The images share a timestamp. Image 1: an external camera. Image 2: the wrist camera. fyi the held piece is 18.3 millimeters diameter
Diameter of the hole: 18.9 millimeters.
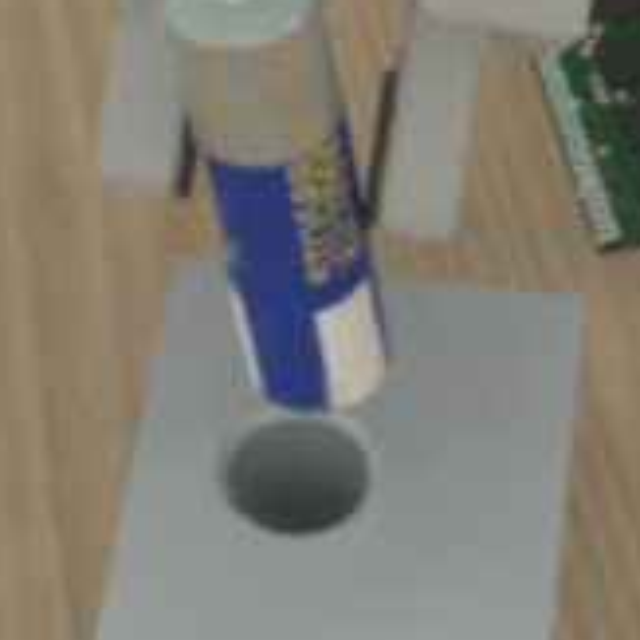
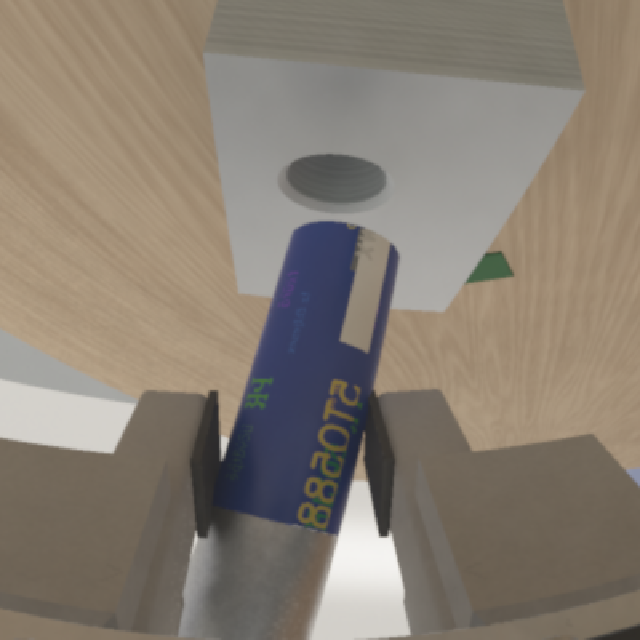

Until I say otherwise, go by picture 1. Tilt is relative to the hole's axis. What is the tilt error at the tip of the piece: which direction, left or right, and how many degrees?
Right, 8°
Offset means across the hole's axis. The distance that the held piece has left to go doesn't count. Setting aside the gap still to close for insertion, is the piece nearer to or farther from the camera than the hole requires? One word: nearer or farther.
farther
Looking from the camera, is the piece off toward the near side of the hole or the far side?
Far side
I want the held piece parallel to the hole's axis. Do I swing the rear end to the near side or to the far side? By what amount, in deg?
4 degrees to the near side
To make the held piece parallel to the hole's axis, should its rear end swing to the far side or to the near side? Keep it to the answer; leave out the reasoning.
near side
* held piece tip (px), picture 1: (321, 360)
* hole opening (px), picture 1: (299, 469)
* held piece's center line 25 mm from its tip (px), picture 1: (292, 228)
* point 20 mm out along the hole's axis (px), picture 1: (296, 378)
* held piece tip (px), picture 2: (345, 248)
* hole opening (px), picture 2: (335, 186)
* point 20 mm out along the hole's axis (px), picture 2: (326, 286)
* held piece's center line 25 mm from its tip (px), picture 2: (309, 392)
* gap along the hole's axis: 16 mm
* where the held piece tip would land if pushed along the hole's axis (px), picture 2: (351, 169)
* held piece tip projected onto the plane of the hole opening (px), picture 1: (322, 431)
